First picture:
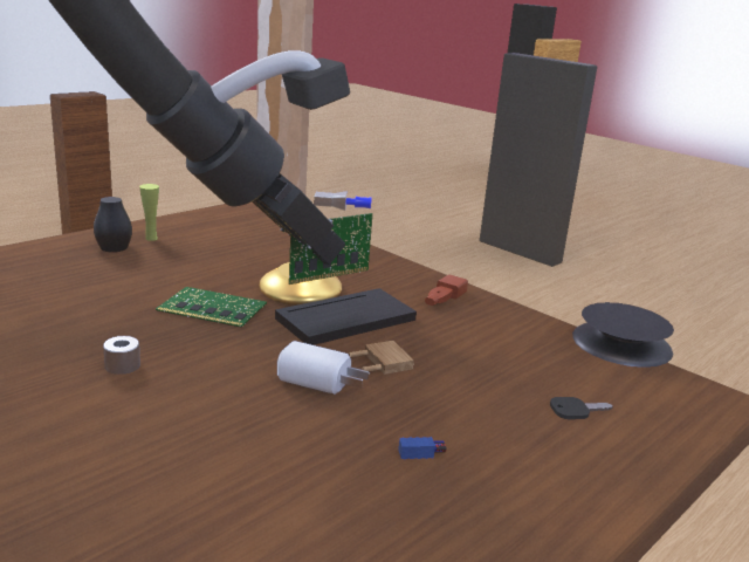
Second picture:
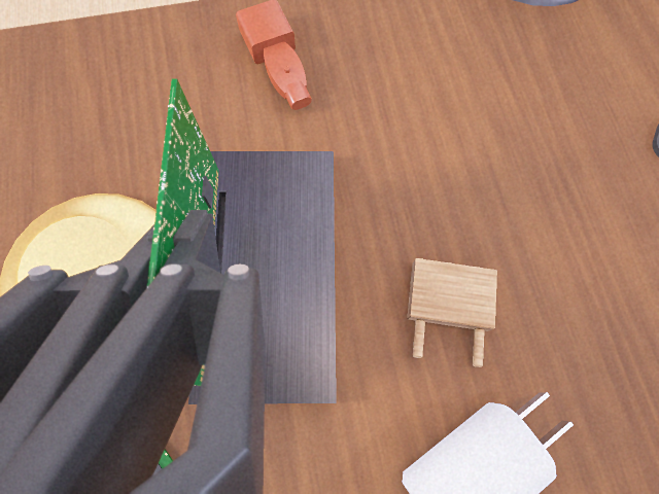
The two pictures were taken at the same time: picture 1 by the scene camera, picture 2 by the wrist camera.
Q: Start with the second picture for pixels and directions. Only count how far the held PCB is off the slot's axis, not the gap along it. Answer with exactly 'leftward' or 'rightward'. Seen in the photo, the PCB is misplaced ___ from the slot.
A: rightward
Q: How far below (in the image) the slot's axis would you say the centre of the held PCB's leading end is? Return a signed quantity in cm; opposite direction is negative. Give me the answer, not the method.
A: 0.26
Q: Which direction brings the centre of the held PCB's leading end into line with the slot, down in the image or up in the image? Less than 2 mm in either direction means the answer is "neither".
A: up
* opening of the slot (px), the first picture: (328, 302)
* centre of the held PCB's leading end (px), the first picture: (329, 277)
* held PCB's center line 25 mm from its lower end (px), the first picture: (331, 250)
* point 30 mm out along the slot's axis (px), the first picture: (330, 271)
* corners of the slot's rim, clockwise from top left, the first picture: (287, 310), (365, 294), (366, 295), (289, 311)
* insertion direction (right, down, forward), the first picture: [-0.07, 0.92, 0.38]
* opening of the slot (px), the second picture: (216, 280)
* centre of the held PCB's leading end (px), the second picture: (209, 270)
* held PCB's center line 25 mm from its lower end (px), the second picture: (190, 248)
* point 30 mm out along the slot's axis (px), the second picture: (196, 260)
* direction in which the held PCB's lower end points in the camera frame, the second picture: [-0.02, 0.30, 0.95]
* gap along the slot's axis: 2.64 cm
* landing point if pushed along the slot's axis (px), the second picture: (224, 286)
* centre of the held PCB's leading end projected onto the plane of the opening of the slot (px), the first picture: (328, 304)
